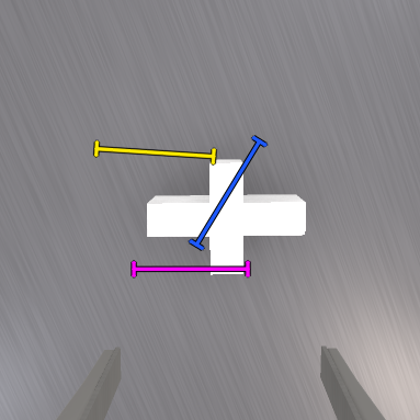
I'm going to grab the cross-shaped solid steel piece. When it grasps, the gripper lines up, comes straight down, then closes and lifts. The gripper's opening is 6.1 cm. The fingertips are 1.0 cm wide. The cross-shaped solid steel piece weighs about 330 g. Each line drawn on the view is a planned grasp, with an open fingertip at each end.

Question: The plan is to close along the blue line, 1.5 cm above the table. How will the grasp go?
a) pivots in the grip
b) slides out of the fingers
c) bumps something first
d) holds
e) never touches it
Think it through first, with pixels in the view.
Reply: Open fingertips: (196, 244) and (259, 141)
Way in: clear.
The fingers overlap it by 0.8 cm from their tips.
Width at the pads: 4.2 cm
Once gripped, the pads press on it about 15° from head-on.
Weight: about 330 g
Center of mass: (226, 214), 0.7 cm horizontally from the middle of where it's gripped
The pads can hold that.
Answer: d
